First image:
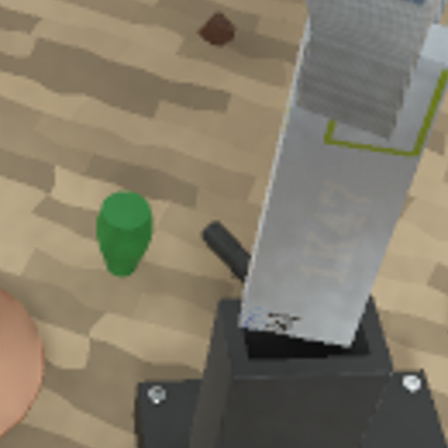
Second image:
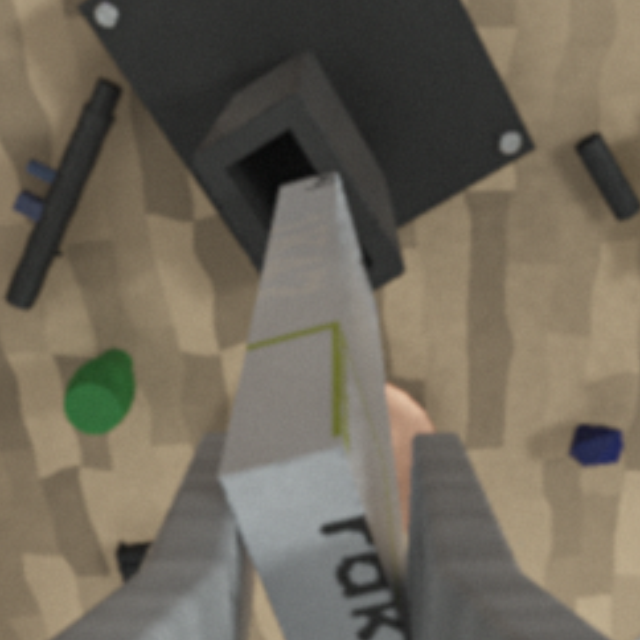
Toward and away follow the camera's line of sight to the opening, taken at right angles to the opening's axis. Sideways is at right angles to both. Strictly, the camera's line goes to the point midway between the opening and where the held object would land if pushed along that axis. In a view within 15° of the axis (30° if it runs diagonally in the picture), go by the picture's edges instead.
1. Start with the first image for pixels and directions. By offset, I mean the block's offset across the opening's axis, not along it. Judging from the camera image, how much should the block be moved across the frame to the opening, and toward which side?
3 mm toward the right
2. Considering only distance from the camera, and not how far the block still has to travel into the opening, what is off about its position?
It is too close to the camera
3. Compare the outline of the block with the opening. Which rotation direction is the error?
Clockwise
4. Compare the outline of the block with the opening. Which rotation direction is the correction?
Counterclockwise
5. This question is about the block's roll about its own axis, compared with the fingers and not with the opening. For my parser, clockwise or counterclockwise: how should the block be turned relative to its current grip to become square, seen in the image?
clockwise
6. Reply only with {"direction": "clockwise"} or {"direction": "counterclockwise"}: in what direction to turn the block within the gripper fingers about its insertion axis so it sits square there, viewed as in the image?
{"direction": "clockwise"}
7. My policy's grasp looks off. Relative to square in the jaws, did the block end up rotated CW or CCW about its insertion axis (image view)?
CCW
